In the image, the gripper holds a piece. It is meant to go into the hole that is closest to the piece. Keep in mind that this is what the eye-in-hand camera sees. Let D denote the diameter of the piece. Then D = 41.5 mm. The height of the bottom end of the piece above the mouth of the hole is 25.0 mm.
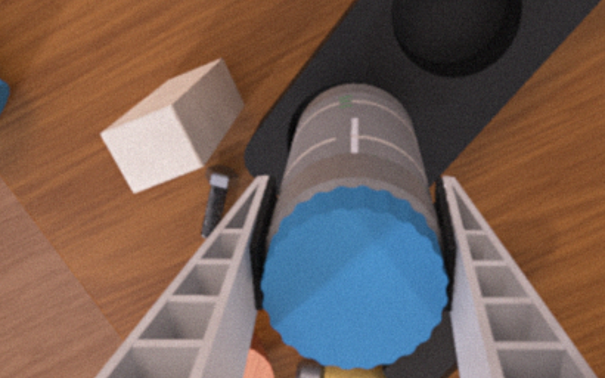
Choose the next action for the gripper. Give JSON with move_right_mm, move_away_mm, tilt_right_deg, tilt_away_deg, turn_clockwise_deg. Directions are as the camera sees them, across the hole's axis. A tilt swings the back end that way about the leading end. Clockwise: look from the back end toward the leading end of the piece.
{"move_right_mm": -2.9, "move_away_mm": 8.8, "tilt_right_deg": -1, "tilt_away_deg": -1, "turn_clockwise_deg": 0}
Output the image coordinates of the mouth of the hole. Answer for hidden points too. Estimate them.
[347, 142]
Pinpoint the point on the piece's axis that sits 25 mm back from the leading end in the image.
[355, 165]
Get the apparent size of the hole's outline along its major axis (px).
121
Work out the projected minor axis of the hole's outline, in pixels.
115
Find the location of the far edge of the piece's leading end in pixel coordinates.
[351, 189]
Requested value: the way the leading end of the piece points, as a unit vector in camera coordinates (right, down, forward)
[-0.01, -0.40, 0.92]
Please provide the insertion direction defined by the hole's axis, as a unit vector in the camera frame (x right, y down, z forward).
[0.01, -0.39, 0.92]
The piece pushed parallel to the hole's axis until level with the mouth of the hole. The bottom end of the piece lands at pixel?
[356, 121]
